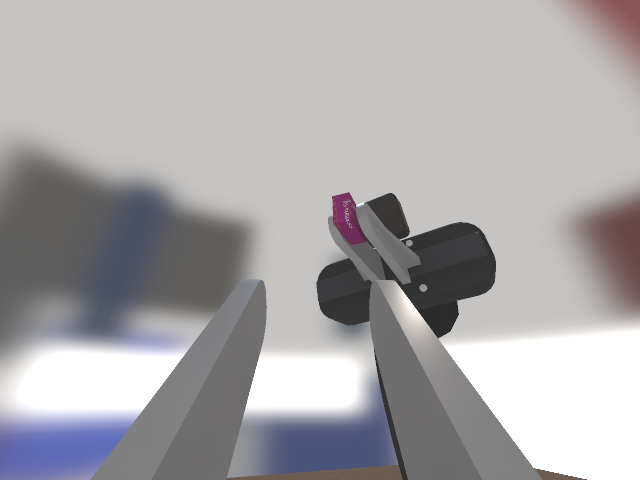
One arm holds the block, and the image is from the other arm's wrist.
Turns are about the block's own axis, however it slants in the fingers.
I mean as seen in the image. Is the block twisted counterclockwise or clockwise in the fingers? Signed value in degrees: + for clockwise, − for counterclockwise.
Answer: 7.3
